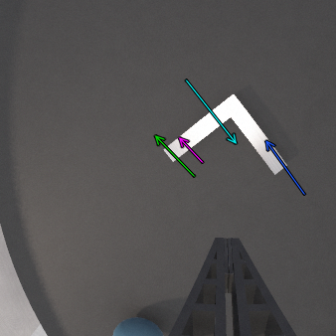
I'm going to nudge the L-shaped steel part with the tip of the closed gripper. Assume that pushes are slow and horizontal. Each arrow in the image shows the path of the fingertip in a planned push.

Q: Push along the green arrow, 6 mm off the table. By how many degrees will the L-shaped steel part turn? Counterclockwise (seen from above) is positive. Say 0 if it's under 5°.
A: -24
